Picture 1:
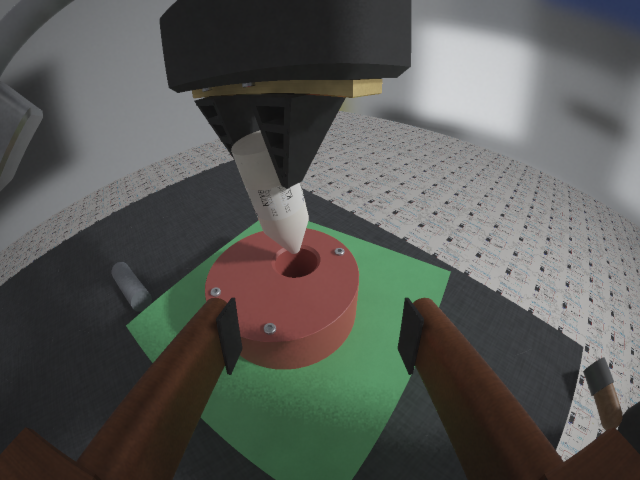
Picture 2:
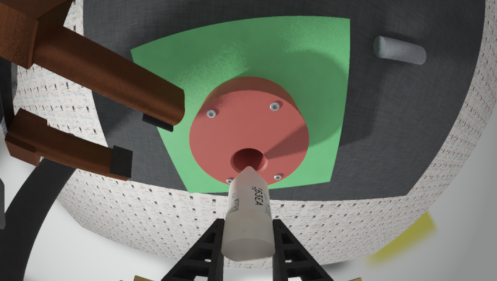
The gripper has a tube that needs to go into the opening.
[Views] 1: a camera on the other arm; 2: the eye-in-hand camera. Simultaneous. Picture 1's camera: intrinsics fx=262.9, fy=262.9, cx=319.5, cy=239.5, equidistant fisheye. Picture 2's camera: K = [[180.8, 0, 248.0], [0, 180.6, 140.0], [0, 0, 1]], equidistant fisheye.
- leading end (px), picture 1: [294, 249]
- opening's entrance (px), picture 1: [295, 260]
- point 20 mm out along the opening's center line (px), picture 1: [292, 236]
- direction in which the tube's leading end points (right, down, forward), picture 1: [0.15, 0.68, 0.71]
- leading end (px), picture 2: [249, 169]
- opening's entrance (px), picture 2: [249, 162]
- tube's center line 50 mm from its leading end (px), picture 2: [248, 215]
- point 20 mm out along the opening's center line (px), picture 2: [248, 179]
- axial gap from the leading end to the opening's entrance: 9.0 mm
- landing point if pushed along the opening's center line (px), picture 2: [249, 162]
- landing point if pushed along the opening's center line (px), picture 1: [295, 259]
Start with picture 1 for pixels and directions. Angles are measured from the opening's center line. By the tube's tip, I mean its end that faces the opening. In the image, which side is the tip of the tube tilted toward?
Right
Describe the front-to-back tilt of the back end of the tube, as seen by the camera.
Leaning toward the camera
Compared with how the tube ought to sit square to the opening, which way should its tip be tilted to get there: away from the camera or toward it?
Toward it
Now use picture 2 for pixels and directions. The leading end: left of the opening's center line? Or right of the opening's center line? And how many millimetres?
0.0 mm
